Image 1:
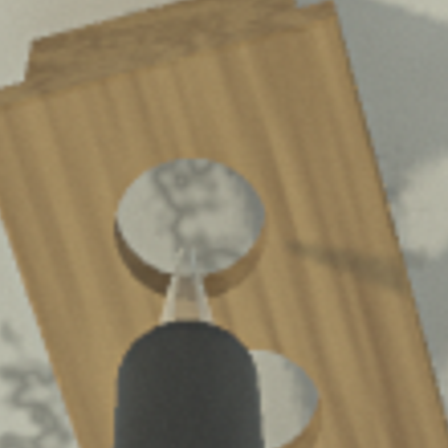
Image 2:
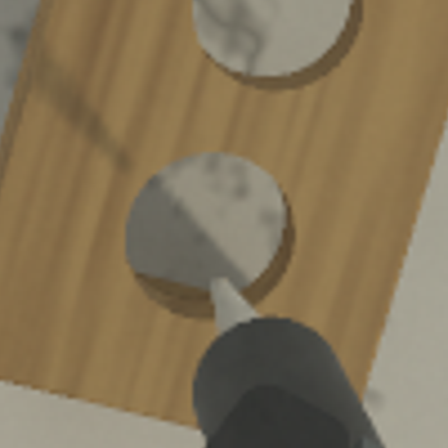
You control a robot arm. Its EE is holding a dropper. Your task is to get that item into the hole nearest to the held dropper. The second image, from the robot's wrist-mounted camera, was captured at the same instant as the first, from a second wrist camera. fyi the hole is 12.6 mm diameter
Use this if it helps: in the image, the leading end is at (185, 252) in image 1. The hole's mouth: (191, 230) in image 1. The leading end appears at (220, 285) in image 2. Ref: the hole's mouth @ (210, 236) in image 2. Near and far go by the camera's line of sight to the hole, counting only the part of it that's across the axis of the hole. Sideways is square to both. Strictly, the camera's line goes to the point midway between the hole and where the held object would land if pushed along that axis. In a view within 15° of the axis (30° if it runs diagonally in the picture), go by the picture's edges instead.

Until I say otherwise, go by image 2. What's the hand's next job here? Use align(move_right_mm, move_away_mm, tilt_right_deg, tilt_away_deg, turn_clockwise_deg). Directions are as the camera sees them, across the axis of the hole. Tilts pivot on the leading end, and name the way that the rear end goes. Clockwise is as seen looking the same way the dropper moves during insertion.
align(0.9, -1.2, 1, 0, 0)
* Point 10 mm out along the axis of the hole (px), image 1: (192, 276)
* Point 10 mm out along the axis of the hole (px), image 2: (227, 271)
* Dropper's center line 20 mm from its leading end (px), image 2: (257, 366)
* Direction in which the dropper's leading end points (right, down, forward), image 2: [-0.14, -0.16, 0.98]
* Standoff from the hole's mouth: 0.84 cm
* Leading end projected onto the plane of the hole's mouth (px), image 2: (205, 256)
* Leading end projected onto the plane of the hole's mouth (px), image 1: (185, 214)
